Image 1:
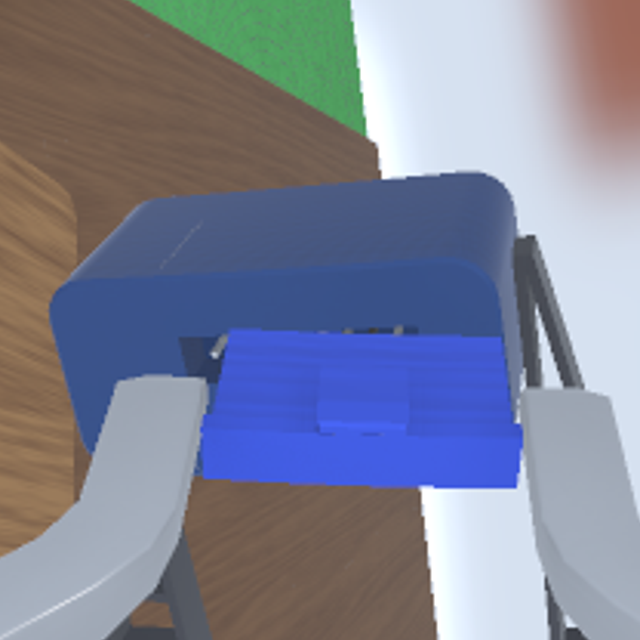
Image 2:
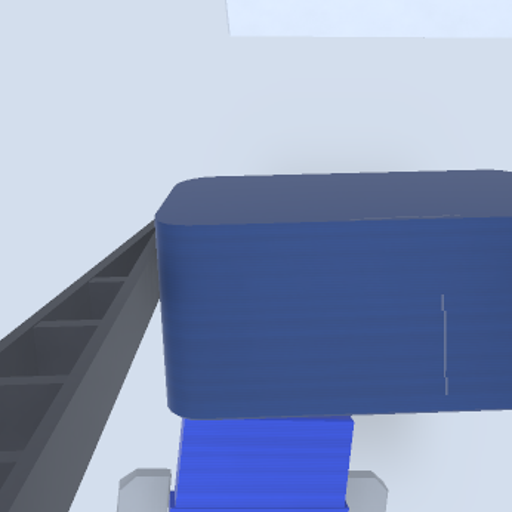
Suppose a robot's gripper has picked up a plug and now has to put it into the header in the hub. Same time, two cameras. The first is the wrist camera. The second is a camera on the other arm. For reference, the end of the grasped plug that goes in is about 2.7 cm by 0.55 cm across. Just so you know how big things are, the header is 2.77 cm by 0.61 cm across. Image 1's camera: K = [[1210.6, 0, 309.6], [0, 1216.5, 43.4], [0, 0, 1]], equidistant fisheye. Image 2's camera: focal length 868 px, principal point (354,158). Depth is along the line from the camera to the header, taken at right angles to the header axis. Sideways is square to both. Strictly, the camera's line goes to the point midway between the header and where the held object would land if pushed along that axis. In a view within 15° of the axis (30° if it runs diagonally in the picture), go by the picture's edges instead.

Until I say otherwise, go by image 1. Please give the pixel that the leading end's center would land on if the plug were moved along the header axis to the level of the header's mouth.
(381,310)
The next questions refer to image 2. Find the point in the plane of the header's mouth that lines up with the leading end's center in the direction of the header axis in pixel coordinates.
(266,352)
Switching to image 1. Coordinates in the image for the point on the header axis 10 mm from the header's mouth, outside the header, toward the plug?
(277,401)
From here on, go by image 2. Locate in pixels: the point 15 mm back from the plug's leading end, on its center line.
(259,501)
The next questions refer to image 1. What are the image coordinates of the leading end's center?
(364,354)
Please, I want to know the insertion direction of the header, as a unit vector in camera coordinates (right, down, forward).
[0.22, -0.24, 0.95]
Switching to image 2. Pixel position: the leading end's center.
(269,411)
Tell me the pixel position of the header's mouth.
(331,364)
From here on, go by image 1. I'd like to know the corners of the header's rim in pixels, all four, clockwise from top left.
(178,337), (417,325), (424,374), (189,384)
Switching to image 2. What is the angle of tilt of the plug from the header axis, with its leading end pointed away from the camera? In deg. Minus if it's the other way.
7.9
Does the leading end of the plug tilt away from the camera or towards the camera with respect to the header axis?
Away
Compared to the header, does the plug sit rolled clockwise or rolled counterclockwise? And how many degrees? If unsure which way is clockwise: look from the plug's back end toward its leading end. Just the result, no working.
Clockwise, 11.0°
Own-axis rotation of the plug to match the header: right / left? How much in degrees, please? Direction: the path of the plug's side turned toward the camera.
Left, 11.0°
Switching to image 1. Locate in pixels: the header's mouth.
(299,357)
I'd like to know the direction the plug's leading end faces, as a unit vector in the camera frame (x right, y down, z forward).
[0.06, -0.35, 0.93]
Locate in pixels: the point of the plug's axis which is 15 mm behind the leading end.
(361,449)
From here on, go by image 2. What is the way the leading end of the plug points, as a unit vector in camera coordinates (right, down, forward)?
[0.11, -0.99, -0.07]
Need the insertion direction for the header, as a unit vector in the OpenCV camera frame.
[-0.02, -0.98, -0.21]
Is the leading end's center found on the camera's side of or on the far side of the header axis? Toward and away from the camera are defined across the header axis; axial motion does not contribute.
Far side
